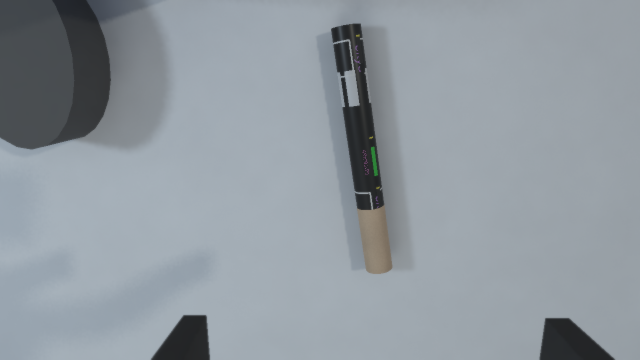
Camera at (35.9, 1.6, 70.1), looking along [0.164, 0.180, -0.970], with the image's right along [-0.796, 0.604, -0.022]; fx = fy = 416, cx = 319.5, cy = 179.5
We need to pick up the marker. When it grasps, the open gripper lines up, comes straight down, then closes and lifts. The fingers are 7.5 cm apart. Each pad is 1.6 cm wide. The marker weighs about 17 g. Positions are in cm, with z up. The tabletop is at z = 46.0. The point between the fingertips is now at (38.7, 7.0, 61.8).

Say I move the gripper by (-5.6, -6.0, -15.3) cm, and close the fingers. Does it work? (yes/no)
yes

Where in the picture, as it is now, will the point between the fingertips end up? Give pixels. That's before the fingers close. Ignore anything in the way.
(364, 34)

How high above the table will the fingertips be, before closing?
0.5 cm

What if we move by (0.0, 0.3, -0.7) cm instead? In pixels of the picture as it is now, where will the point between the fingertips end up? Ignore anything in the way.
(377, 339)

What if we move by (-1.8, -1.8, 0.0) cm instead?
(395, 244)
